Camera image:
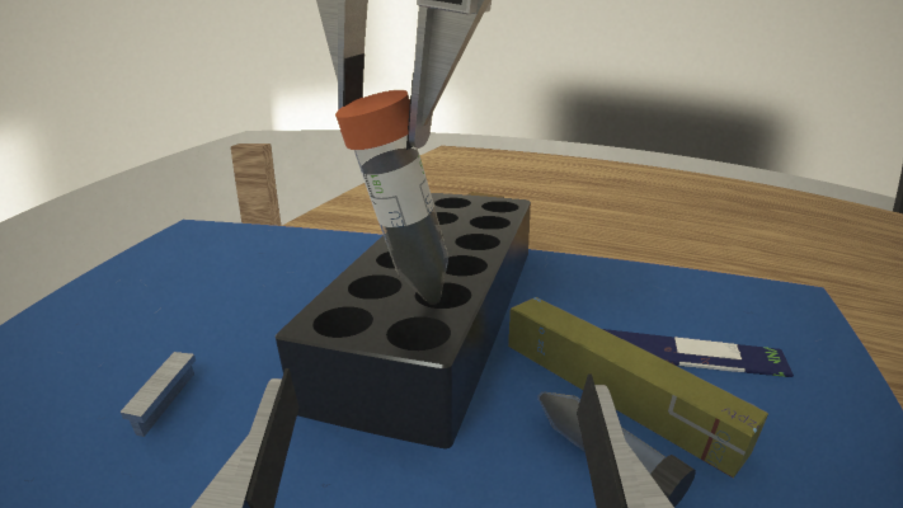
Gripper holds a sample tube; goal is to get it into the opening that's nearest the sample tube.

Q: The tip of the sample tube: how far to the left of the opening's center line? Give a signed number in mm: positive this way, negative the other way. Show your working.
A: Bottom at (434, 300), opening at (443, 294)
Gap along the axis ≈ 0.9 mm
Pushed straight in, it lands at (434, 302)
Its miss has a component of 9.0 px to the left
Scale that way ≈ 2.42 px/mm
Offset = 9.0 / 2.42 = 3.7 mm
Answer: 3.7

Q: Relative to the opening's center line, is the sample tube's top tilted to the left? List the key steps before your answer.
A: Bottom at (434, 300)
50 mm back along its center line: (399, 192)
If it were straight, that would be at (430, 180)
The difference has a component of 30.8 px to the left
At about 2.76 px/mm, that's 30.8 / 2.76 = 11.2 mm
Its top leans asin(11.2 / 50) = 13° that way, so its bottom points to the right
Answer: Yes

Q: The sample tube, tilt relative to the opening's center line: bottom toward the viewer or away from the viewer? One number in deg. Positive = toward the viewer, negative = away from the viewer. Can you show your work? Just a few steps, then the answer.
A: If it were straight, the sample tube would be seen about 62° from end-on
It's seen about 54° from end-on
Its top leans 62 - 54 = 8° toward the viewer, so its bottom points away from the viewer
Answer: -8

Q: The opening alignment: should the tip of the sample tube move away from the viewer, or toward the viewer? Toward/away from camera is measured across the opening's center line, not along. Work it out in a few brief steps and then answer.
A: Bottom at (434, 300), opening at (443, 294)
Gap along the axis ≈ 0.9 mm
Pushed straight in, it lands at (434, 302)
Its miss has a component of 7.2 px toward the viewer
Scale that way ≈ 1.13 px/mm
Offset = 7.2 / 1.13 = 6.4 mm
Answer: Away
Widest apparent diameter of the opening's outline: 57 px
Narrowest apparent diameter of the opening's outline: 26 px
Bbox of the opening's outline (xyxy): [414, 282, 471, 308]
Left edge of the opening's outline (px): (414, 295)
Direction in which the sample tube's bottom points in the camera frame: [0.24, 0.78, 0.58]
